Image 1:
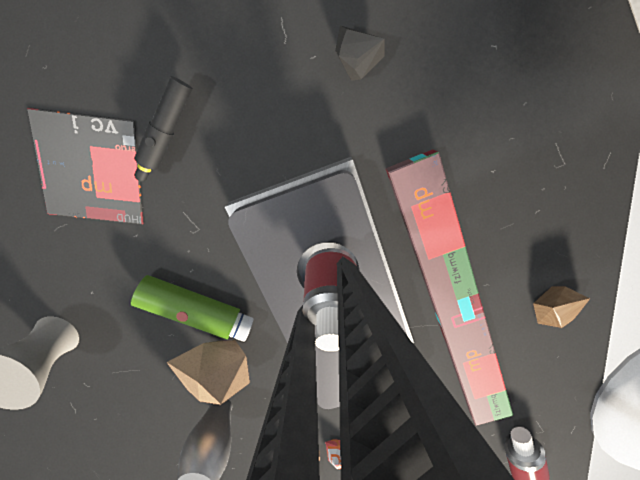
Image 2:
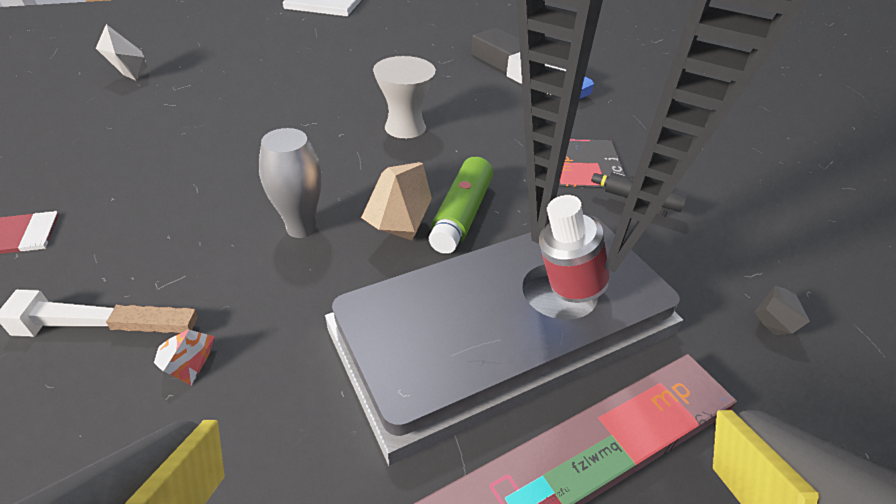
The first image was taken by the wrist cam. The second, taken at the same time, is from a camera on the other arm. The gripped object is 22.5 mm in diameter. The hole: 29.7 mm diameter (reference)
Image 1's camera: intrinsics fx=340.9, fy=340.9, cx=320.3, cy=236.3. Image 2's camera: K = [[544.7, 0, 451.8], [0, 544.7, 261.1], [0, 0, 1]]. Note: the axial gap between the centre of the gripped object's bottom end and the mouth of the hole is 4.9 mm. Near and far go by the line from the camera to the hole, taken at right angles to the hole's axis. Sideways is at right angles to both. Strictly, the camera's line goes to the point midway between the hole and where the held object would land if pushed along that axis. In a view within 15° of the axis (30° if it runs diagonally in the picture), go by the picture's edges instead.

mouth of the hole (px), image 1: (328, 271)
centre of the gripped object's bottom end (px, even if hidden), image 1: (331, 262)
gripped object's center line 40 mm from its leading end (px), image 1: (330, 342)
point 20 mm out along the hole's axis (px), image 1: (328, 294)
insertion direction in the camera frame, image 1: [0.00, -0.37, 0.93]
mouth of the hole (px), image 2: (559, 290)
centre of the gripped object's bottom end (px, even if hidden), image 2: (580, 283)
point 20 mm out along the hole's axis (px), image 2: (569, 253)
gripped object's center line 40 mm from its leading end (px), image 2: (564, 207)
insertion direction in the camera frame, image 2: [-0.04, 0.71, 0.70]
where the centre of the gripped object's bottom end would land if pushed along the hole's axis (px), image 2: (578, 291)
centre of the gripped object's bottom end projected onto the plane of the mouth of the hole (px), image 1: (330, 258)
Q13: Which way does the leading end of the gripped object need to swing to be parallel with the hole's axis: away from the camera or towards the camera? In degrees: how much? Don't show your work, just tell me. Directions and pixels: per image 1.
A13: away, 20°
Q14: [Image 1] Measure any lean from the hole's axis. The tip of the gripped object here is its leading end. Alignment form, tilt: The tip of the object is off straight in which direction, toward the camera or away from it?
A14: The tip is off straight by 20° toward the camera.
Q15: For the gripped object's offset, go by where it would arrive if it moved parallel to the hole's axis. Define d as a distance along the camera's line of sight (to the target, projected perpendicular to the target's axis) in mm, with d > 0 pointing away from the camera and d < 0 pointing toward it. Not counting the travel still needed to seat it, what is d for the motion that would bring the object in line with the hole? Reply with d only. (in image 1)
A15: 7.0
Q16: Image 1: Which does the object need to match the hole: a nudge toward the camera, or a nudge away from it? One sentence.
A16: It needs a nudge away from the camera.
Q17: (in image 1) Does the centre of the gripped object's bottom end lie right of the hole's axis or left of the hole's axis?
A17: right
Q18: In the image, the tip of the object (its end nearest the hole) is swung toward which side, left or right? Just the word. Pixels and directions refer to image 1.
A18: right
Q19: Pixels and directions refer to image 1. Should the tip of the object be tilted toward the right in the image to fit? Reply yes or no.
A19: no
